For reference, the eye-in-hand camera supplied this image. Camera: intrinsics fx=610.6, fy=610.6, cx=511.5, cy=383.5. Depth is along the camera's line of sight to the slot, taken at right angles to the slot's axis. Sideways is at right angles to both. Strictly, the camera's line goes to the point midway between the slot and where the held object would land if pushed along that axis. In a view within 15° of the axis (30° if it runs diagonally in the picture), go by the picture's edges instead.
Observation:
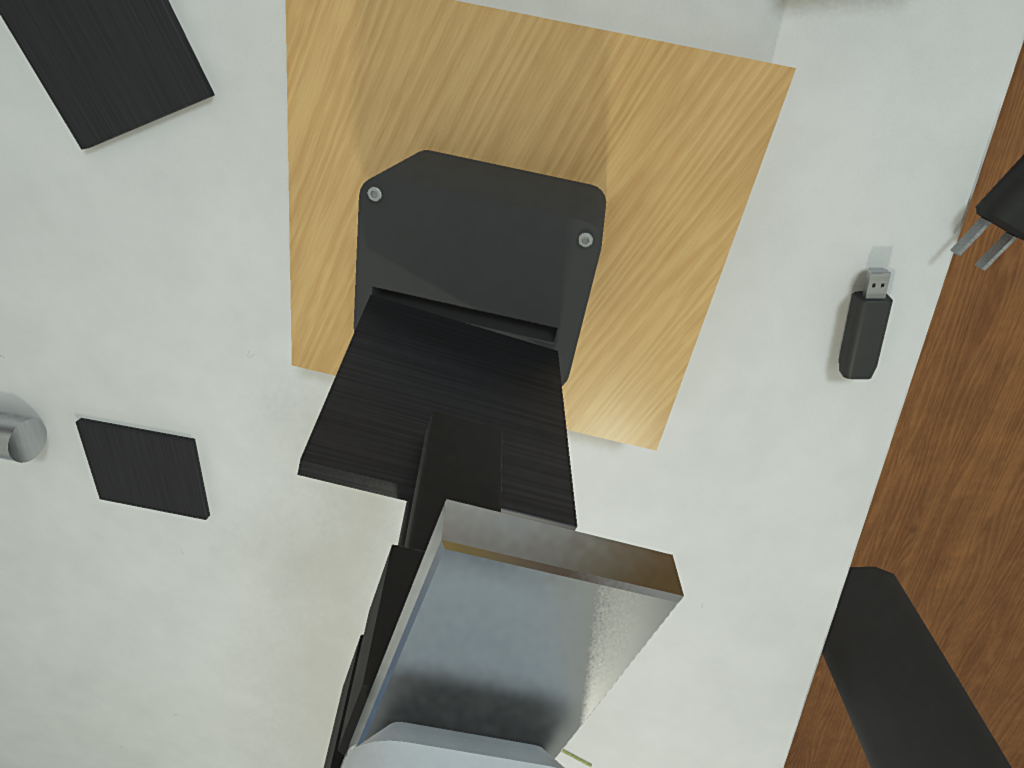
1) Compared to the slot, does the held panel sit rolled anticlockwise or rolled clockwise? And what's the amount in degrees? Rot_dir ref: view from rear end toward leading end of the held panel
Clockwise, 10°
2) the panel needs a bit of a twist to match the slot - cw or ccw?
ccw
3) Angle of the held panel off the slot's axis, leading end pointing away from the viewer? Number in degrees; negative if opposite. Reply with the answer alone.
-1
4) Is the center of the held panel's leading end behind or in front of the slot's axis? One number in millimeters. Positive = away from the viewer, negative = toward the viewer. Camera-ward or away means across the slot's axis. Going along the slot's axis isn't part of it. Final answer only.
0
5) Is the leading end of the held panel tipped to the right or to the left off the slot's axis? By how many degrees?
Left, 10°
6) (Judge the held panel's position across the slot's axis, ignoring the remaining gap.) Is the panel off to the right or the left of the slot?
It's off to the right.
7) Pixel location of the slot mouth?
(462, 314)
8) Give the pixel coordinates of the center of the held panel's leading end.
(464, 329)
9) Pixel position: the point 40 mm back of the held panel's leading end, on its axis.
(455, 400)
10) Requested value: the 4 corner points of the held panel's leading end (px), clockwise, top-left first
(370, 294), (558, 350), (552, 362), (367, 307)
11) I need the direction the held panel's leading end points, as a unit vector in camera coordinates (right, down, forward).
[0.00, -0.57, 0.82]
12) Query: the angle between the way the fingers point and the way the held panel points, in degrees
1°
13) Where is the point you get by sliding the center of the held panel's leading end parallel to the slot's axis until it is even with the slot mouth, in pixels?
(470, 319)
